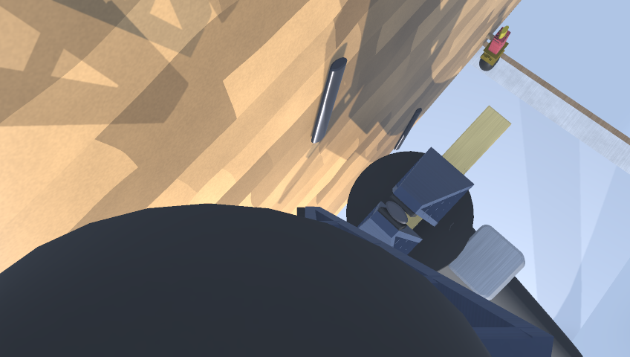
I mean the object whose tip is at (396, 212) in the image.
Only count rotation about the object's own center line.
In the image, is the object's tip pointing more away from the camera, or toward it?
Toward
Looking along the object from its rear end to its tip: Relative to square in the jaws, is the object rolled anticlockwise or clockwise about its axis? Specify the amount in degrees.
4 degrees anticlockwise
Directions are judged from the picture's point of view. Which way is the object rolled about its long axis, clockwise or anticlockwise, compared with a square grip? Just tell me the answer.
Clockwise
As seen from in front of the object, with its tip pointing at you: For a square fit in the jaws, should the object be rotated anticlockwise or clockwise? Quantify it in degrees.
4 degrees anticlockwise
